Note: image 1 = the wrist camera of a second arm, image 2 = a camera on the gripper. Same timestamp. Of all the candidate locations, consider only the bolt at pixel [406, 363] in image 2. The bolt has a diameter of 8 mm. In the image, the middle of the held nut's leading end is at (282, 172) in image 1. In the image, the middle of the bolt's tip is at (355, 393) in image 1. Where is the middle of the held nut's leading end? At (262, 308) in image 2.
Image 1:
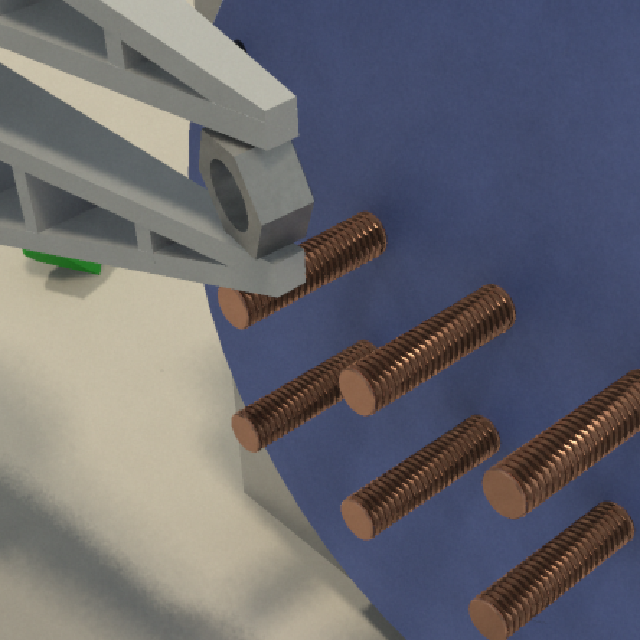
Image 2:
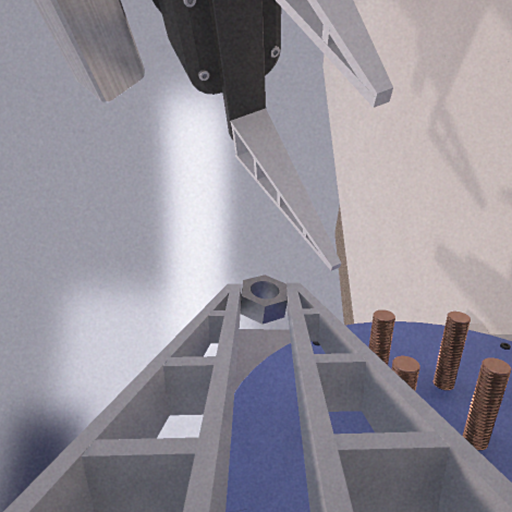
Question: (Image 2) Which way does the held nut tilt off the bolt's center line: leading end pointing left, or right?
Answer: Left
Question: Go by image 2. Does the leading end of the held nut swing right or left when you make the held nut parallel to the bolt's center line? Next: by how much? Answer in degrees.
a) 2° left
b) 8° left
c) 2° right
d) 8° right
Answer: d
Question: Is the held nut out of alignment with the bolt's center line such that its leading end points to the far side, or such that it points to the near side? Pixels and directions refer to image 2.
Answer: Far side
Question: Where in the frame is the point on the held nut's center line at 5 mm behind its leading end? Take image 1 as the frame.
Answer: (243, 189)
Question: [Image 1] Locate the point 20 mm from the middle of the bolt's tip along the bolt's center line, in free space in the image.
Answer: (249, 458)
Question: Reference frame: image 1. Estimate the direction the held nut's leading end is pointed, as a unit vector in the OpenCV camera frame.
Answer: [0.85, -0.47, 0.25]
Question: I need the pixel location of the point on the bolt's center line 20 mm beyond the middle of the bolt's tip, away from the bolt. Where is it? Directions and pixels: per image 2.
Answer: (417, 303)
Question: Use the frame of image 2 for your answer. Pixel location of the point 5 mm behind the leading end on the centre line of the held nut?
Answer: (264, 294)
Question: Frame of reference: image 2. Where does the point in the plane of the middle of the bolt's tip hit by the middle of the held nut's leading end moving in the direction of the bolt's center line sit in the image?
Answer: (262, 351)
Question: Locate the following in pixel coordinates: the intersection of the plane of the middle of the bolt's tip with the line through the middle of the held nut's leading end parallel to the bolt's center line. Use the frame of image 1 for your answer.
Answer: (381, 124)
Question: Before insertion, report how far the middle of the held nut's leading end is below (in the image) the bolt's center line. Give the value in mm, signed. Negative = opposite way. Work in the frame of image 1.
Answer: -28
